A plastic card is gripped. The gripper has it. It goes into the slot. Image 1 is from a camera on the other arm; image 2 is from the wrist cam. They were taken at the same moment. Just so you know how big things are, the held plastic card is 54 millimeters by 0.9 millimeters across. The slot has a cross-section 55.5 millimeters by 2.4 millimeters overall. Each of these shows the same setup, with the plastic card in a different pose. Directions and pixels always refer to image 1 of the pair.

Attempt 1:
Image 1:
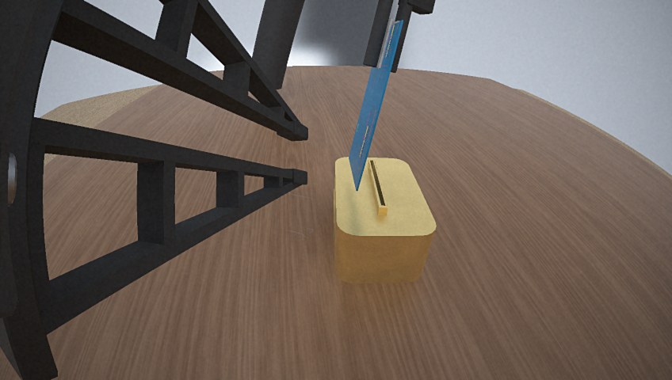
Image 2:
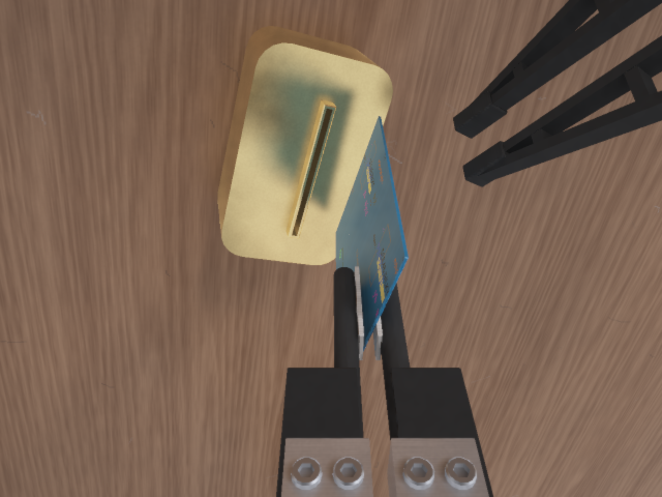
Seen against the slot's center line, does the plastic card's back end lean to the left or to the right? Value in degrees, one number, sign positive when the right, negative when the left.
10
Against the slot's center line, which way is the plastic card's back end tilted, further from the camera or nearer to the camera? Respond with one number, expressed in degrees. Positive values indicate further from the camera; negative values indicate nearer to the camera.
9
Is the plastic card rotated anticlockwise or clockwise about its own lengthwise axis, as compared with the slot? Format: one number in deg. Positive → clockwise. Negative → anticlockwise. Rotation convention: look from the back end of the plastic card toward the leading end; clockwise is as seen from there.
0

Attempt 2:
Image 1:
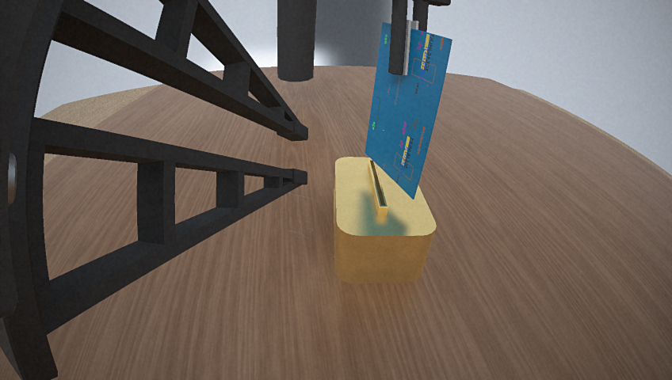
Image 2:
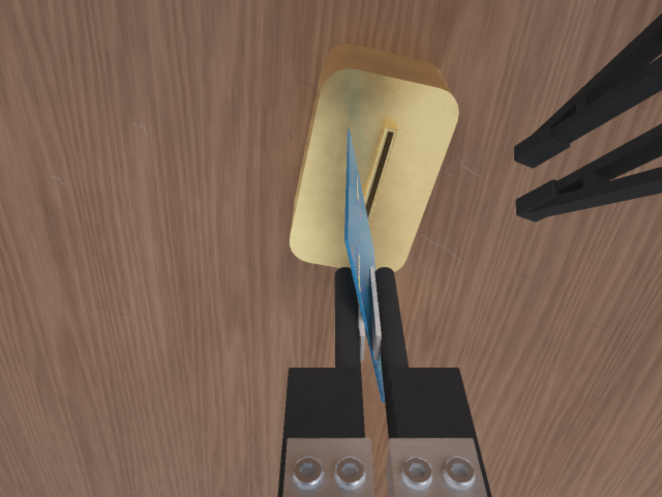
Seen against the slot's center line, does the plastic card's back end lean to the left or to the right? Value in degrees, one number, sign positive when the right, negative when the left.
3
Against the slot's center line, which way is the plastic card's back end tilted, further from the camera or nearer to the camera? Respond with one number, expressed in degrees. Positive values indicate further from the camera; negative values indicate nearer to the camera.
-4
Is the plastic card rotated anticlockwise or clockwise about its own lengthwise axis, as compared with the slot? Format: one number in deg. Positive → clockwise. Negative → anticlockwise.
-25

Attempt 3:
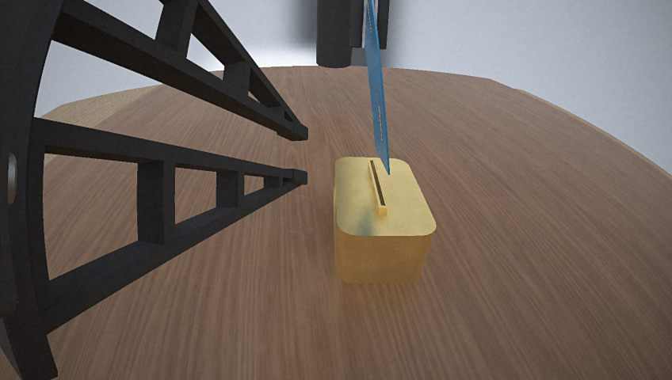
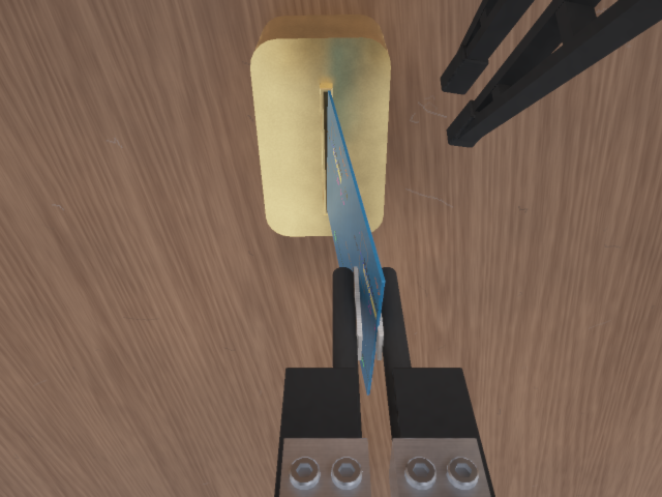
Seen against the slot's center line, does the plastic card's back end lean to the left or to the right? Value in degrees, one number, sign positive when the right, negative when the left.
-10
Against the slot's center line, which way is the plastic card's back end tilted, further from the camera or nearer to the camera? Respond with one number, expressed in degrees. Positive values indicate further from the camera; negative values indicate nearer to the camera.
9
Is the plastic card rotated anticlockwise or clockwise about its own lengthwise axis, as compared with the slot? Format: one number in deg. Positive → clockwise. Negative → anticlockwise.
1

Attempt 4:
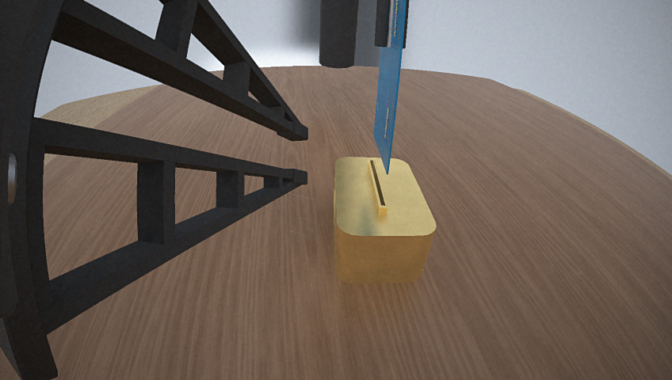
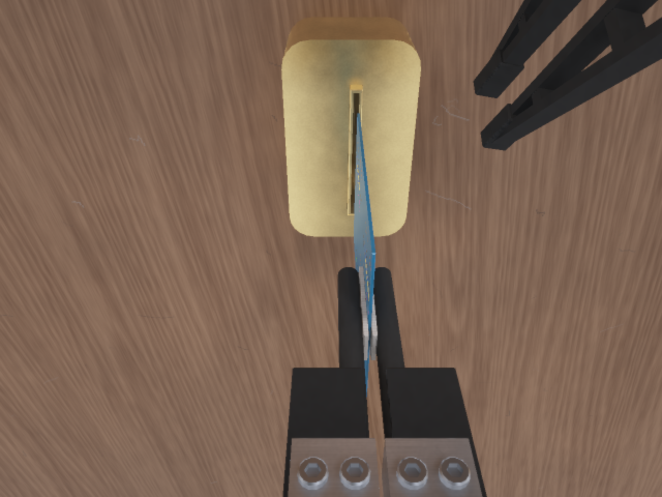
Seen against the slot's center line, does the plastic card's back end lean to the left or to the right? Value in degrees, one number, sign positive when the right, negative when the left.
0
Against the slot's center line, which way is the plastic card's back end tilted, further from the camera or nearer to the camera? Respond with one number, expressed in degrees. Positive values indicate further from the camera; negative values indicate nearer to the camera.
0
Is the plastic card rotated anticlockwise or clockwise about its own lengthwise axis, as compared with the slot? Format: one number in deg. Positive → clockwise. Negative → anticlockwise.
0

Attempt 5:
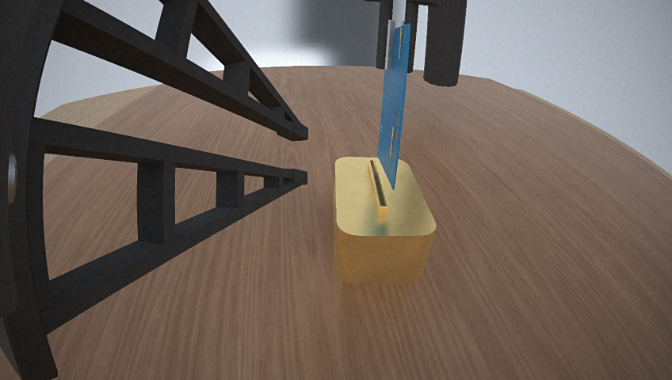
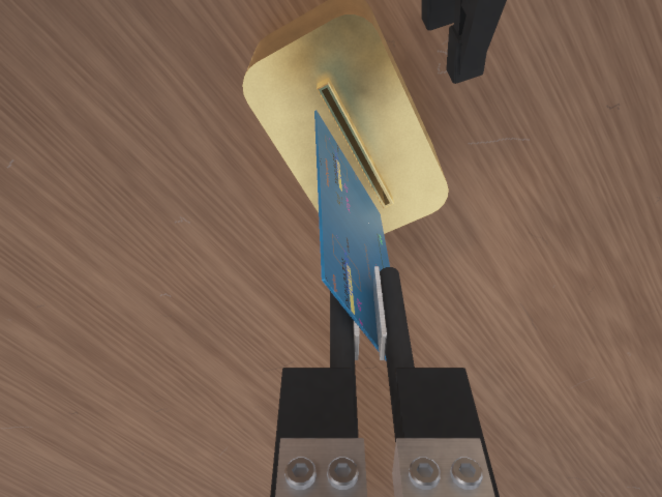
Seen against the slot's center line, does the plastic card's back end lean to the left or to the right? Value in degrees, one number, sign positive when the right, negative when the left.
-1
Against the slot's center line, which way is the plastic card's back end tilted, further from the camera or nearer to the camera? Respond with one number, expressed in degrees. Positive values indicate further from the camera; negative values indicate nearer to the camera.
6
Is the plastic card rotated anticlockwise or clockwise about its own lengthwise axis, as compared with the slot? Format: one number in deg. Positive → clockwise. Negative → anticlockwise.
0
